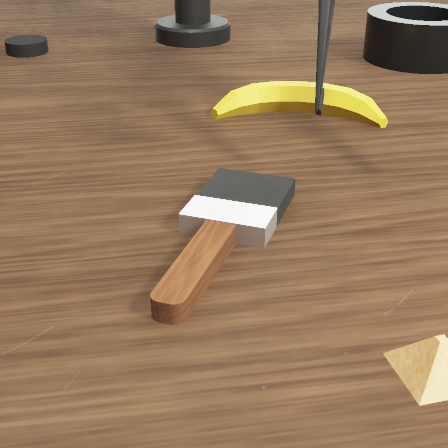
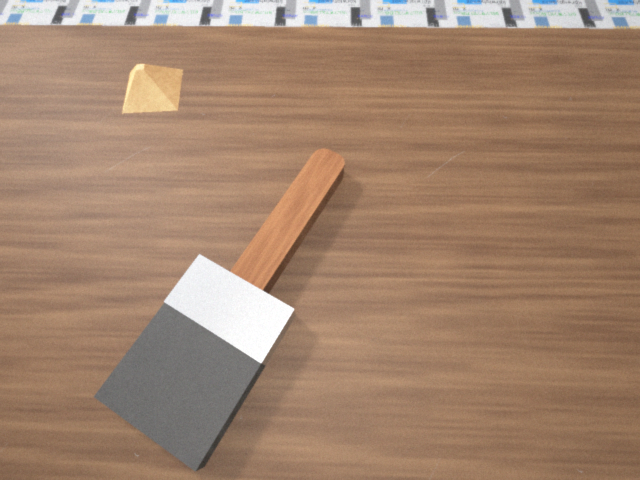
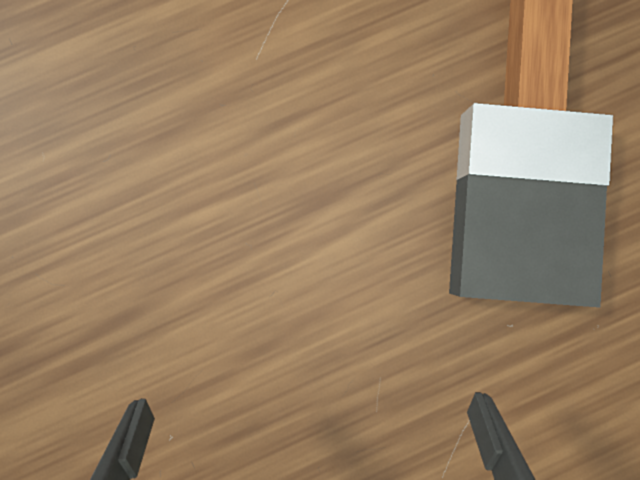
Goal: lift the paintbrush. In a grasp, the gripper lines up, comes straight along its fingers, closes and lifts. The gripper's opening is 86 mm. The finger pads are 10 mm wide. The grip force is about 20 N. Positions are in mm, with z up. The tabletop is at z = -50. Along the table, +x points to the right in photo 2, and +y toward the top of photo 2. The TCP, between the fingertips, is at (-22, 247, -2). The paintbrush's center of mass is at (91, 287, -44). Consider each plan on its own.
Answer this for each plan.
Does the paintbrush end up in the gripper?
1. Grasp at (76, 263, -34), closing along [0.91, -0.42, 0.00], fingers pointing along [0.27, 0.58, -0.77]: No.
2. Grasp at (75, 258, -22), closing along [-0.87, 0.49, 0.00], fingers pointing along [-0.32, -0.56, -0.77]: No.
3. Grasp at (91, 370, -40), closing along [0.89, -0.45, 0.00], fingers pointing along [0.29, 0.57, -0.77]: No.
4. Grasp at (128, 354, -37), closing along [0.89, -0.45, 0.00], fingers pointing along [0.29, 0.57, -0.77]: Yes.
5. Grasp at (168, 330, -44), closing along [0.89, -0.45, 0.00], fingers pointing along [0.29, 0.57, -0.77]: No.
